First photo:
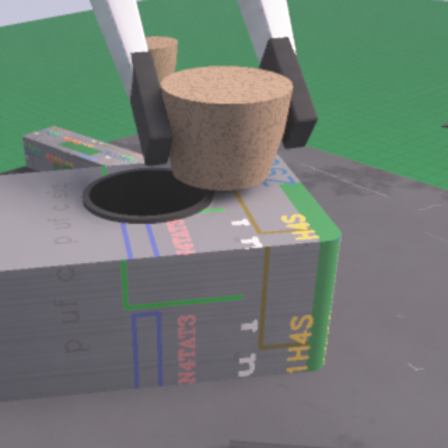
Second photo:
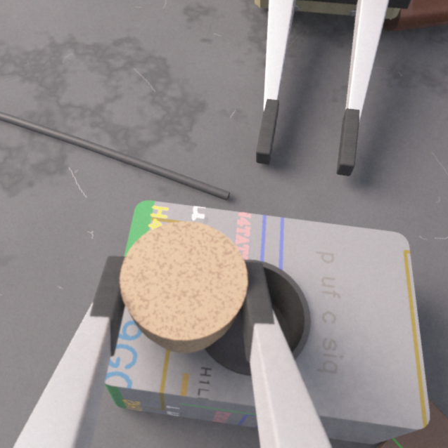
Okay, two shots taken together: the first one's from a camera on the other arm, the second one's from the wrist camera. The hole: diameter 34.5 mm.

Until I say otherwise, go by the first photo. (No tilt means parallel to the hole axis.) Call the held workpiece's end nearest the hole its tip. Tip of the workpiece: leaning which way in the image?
Left
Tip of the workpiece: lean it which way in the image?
Right
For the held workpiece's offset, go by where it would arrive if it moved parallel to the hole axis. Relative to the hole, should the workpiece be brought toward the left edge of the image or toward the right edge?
It should be brought toward the left edge.
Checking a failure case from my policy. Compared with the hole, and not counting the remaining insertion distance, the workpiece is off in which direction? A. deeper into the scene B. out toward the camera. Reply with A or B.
A
